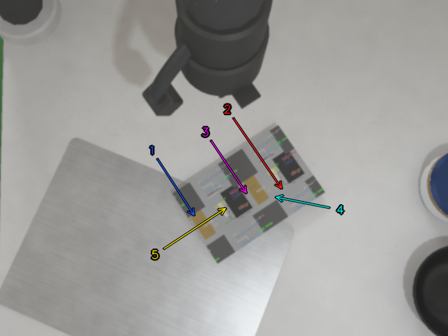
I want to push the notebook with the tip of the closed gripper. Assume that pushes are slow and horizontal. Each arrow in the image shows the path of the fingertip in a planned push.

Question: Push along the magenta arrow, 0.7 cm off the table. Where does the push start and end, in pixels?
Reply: From (211, 140) to (246, 192)

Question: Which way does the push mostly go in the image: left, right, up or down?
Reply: down

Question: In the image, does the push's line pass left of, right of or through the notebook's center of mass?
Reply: Through it

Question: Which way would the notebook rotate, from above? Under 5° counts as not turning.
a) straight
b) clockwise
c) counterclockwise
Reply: a
